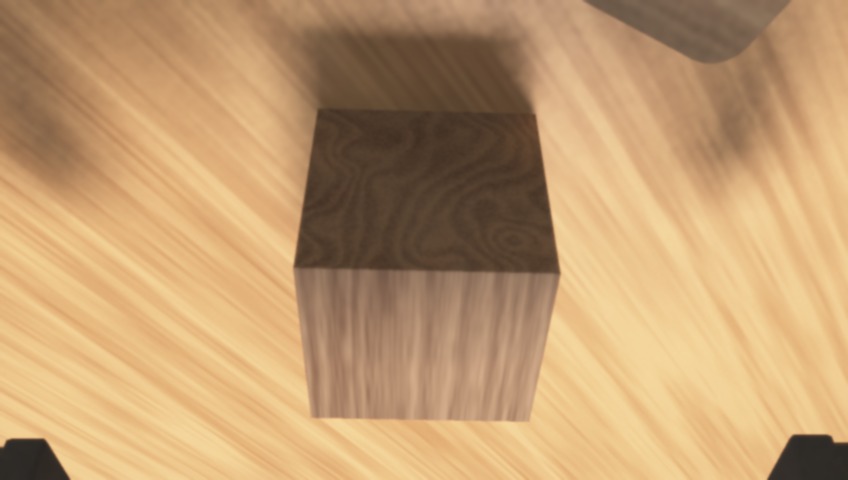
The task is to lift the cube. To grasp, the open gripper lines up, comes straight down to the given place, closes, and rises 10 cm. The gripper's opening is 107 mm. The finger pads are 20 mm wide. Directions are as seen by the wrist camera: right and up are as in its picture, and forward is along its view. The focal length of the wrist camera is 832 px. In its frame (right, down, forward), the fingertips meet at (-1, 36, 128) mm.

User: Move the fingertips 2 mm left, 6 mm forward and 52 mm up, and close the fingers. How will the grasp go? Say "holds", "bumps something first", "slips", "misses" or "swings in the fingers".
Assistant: holds
